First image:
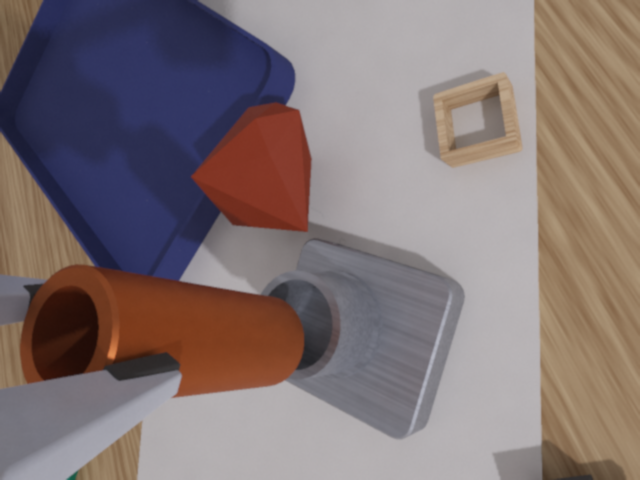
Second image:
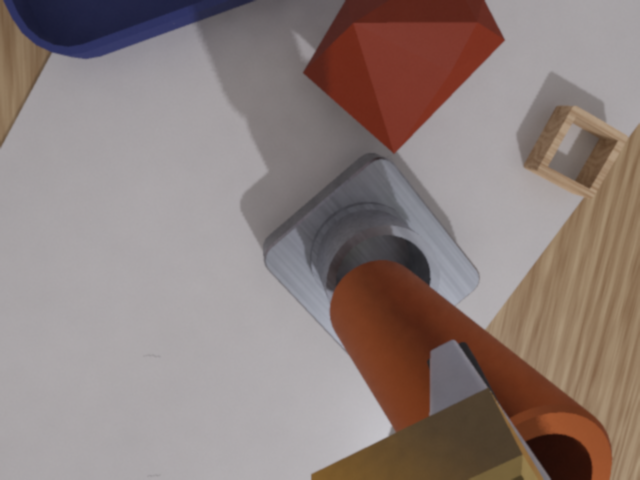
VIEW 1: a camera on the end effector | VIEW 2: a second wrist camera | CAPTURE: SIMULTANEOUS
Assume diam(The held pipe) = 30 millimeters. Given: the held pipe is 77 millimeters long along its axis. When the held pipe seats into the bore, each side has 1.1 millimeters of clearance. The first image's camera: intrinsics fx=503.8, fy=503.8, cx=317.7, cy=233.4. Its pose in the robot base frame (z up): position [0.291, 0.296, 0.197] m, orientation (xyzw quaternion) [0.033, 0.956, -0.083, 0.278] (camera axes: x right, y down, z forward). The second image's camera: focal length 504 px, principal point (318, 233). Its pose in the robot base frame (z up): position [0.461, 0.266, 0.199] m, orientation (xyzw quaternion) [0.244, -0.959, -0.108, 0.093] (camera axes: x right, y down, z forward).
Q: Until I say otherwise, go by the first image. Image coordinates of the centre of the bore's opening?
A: (294, 324)
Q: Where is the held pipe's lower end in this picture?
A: (265, 340)
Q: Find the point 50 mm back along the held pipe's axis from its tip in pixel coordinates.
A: (158, 337)
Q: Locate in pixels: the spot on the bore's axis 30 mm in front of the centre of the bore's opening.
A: (238, 324)
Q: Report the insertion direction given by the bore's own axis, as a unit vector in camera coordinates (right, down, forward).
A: [0.54, 0.14, 0.83]
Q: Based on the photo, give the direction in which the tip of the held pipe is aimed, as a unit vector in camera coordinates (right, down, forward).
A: [0.45, 0.20, 0.87]
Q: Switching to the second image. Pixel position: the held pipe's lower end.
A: (376, 306)
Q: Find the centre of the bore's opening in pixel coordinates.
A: (383, 282)
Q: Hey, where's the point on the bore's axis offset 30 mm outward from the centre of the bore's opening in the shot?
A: (411, 319)
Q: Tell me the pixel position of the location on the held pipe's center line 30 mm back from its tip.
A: (417, 353)
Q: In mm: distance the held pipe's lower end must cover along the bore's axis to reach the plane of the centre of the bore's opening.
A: 13 mm
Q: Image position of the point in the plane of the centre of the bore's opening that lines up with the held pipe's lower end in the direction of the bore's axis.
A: (367, 291)
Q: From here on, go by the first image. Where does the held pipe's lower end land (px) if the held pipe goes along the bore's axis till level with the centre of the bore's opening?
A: (287, 339)
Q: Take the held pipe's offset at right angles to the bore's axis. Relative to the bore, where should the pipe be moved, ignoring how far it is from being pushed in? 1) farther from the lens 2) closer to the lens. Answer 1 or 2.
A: 2
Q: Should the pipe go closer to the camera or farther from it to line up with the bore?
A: Closer
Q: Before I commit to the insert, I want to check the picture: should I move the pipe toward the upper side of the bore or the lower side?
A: Move it toward the upper side in the picture.
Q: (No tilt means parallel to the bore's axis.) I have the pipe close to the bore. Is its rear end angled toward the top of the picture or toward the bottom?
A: Top
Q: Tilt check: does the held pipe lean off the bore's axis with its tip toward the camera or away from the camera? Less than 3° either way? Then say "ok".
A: Away
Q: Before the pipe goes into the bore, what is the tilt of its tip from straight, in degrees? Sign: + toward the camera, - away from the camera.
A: -6°
